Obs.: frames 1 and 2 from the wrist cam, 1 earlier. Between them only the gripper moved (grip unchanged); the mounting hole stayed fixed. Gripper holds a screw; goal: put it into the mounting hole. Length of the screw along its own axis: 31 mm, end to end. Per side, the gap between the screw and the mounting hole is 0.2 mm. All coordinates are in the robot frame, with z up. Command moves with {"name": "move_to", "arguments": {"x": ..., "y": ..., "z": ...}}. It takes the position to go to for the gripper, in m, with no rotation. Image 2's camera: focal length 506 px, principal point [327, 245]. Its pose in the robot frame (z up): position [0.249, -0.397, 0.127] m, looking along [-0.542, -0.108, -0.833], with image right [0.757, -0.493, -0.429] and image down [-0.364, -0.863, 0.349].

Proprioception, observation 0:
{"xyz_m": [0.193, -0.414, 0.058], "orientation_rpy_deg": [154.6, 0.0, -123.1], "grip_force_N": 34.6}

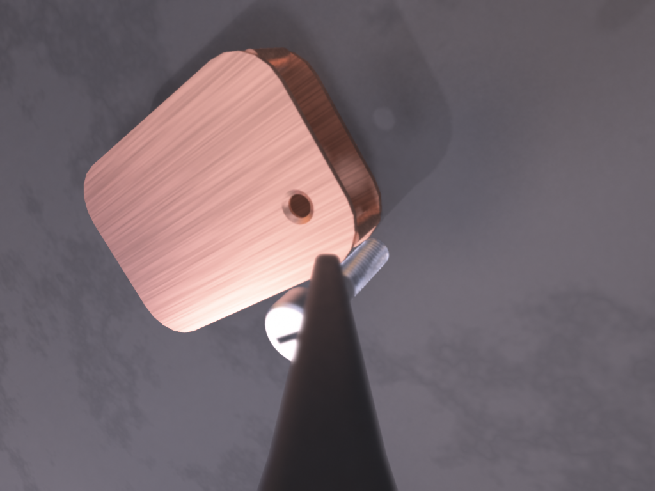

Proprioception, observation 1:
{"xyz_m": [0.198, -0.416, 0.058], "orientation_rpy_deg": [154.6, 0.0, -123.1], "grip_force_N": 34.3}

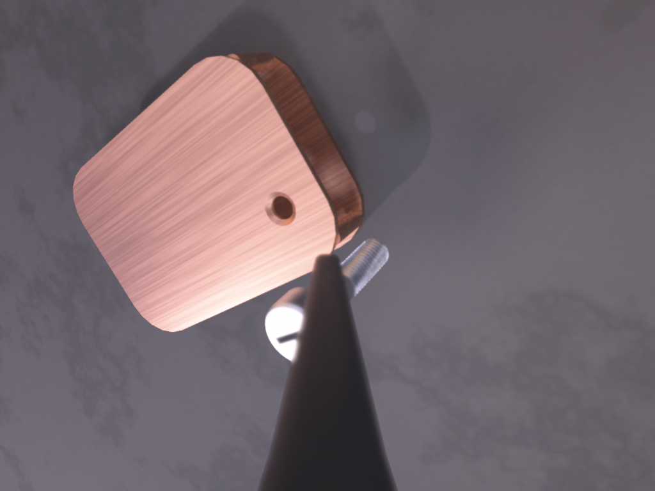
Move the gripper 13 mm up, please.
{"name": "move_to", "arguments": {"x": 0.198, "y": -0.416, "z": 0.071}}

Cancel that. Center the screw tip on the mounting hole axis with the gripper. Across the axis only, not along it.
{"name": "move_to", "arguments": {"x": 0.170, "y": -0.399, "z": 0.058}}
